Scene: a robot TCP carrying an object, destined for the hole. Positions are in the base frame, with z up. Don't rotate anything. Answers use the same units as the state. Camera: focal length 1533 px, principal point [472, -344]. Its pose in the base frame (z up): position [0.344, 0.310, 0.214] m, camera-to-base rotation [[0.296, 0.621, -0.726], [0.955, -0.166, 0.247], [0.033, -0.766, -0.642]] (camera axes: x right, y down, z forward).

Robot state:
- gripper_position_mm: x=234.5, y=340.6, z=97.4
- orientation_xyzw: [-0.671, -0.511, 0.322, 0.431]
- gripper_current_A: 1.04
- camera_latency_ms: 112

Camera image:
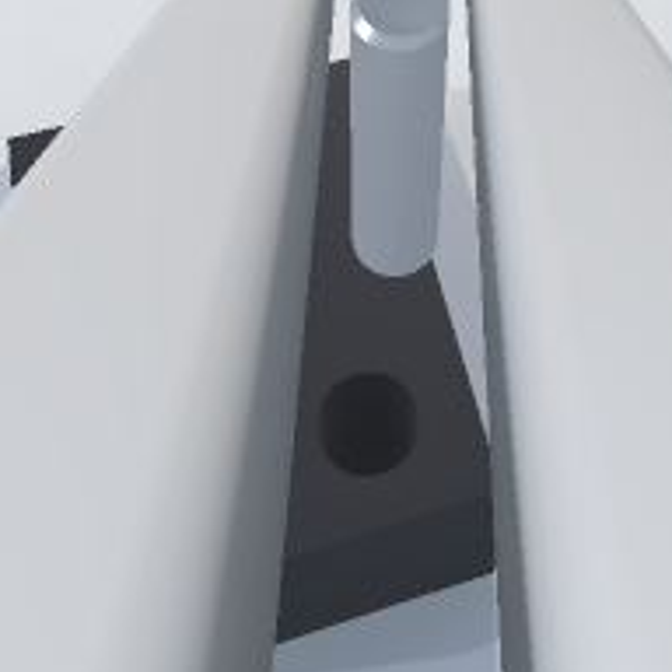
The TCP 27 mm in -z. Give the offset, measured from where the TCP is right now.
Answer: x=0.0, y=0.0, z=-27.0

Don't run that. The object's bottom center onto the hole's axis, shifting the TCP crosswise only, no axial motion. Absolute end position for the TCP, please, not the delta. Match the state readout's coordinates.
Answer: x=244.4, y=333.9, z=97.4

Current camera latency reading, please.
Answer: 112 ms
